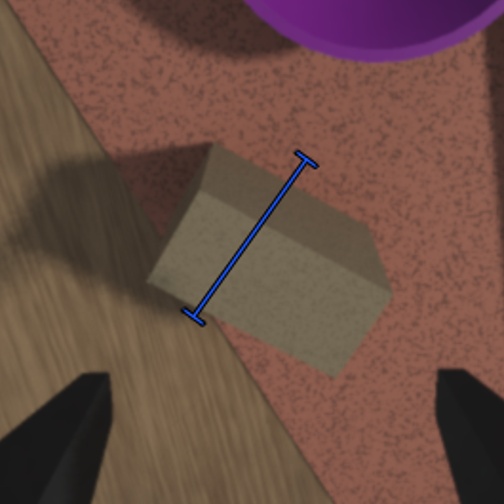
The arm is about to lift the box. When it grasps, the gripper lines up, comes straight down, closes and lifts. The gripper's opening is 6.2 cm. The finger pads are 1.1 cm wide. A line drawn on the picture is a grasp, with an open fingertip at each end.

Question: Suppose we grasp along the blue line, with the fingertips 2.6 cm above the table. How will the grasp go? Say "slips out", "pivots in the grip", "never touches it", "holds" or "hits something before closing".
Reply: holds
